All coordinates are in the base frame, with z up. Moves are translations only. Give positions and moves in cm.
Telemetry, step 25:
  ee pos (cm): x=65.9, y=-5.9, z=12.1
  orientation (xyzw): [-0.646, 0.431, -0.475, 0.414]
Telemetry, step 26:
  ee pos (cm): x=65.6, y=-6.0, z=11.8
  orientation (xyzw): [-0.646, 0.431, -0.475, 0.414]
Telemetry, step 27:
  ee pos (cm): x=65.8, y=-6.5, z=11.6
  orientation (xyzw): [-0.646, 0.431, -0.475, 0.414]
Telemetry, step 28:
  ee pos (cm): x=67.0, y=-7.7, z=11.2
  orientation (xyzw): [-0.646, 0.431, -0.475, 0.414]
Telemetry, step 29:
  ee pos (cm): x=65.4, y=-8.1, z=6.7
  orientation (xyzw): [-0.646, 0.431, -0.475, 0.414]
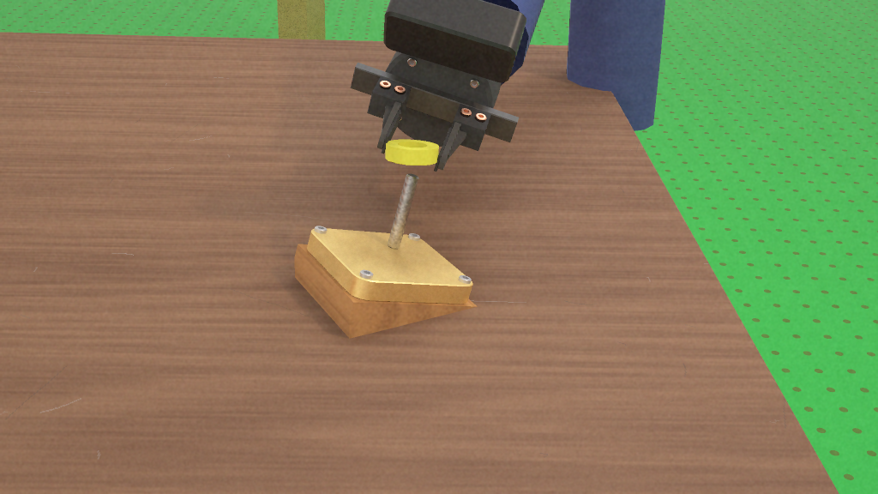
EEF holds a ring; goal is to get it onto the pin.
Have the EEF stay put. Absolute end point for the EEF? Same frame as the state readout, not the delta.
x=65.4, y=-8.1, z=6.7
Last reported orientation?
[-0.646, 0.431, -0.475, 0.414]
